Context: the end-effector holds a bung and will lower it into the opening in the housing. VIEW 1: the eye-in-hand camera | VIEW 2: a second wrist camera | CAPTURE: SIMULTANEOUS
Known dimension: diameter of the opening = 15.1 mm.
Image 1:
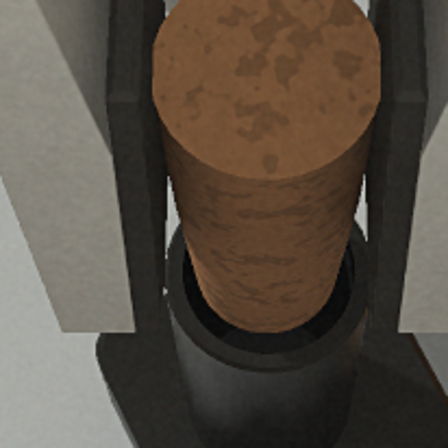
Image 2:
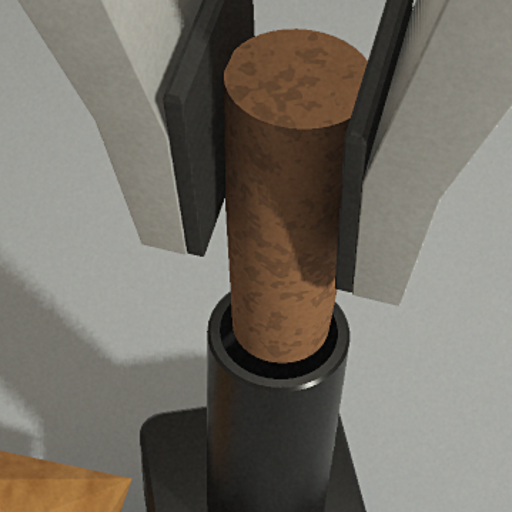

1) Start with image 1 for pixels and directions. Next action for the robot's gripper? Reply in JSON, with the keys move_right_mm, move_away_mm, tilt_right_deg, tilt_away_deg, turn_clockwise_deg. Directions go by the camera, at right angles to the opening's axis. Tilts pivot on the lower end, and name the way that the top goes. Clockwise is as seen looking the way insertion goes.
{"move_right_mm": 0.2, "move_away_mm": 0.0, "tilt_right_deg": 0, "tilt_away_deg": 0, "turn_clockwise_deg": 0}
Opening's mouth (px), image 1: [268, 270]
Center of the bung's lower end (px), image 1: [266, 265]
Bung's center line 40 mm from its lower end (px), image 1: [266, 75]
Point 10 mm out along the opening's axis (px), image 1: [268, 233]
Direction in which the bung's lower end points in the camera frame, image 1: [0.00, 0.31, 0.95]
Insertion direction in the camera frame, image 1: [0.00, 0.31, 0.95]
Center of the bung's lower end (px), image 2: [280, 323]
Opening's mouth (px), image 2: [278, 330]
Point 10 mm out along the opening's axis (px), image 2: [282, 280]
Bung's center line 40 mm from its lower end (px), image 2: [298, 83]
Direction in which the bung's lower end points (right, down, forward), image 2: [-0.05, 0.66, 0.75]
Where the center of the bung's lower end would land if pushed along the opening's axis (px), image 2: [280, 330]
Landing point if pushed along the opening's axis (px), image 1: [266, 270]
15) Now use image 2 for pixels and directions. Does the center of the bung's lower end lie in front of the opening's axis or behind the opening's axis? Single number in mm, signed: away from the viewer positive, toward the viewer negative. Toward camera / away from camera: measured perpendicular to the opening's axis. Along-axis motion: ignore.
0.0
